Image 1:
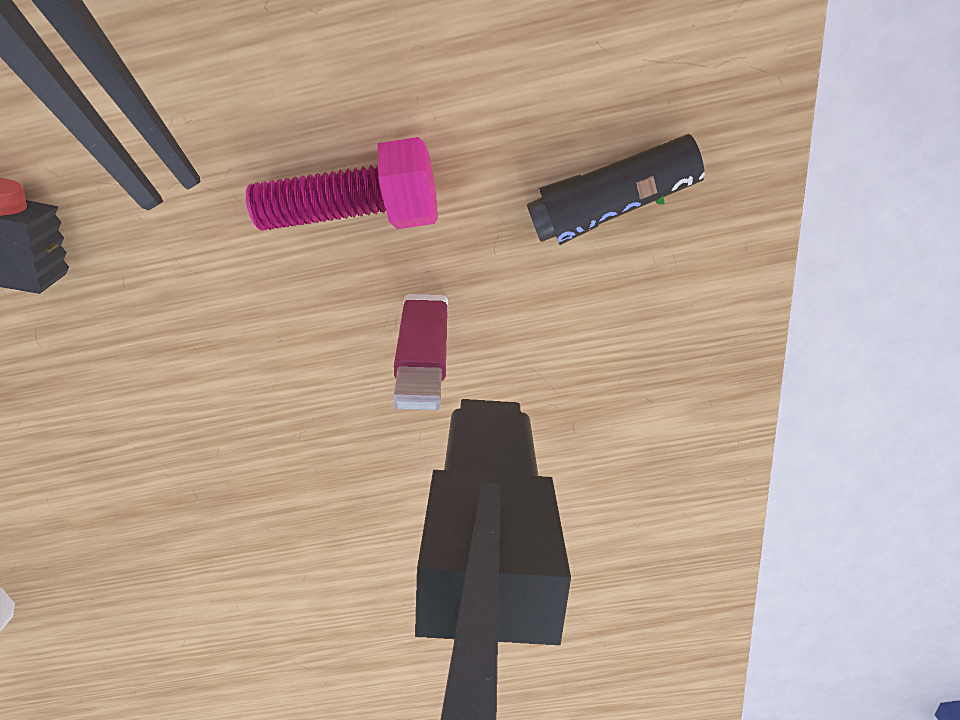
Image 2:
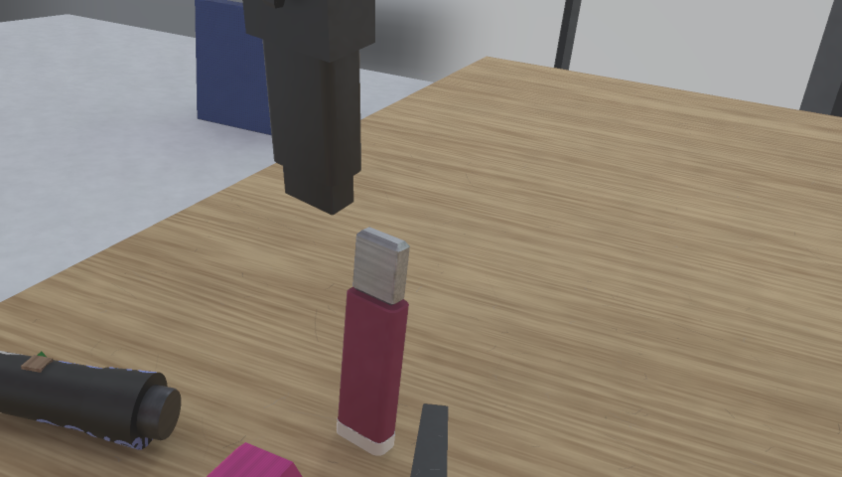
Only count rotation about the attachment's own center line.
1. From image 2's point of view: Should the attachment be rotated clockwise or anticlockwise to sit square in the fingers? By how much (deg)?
0°
